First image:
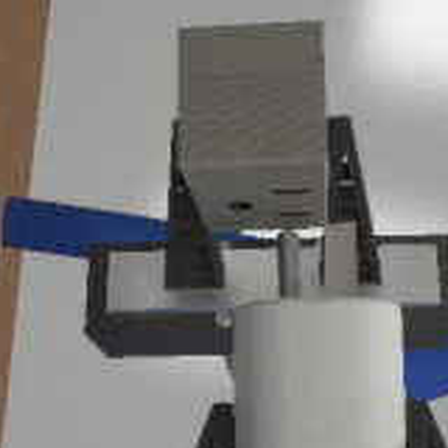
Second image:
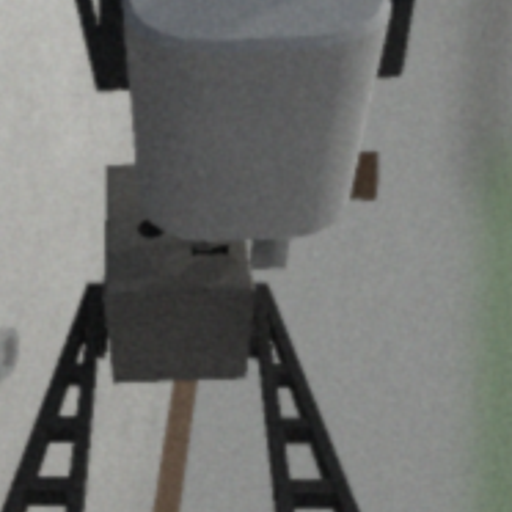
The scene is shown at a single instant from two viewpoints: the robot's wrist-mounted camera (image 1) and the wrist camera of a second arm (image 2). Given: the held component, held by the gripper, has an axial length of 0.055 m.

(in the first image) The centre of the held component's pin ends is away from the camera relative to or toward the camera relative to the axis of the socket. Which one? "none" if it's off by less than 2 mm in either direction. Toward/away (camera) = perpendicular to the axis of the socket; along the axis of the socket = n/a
Away
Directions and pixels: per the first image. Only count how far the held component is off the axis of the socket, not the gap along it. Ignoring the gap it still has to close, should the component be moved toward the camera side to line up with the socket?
Yes
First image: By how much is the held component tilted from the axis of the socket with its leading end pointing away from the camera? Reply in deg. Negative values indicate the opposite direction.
-3
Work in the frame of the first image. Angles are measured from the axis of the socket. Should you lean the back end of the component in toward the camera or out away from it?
toward
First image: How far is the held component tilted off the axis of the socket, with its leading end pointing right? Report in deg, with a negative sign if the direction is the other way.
1
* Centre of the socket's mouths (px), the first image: [268, 205]
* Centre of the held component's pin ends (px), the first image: [315, 231]
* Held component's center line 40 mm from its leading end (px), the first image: [319, 418]
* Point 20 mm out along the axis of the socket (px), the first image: [270, 298]
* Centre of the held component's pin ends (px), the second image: [235, 241]
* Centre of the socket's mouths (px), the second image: [181, 227]
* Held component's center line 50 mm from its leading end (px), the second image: [250, 7]
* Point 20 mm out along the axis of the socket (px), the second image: [181, 149]
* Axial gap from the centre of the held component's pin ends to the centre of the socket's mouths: 4 mm
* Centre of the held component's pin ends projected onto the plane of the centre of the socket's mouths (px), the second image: [234, 254]
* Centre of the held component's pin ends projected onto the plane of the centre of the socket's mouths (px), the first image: [314, 215]
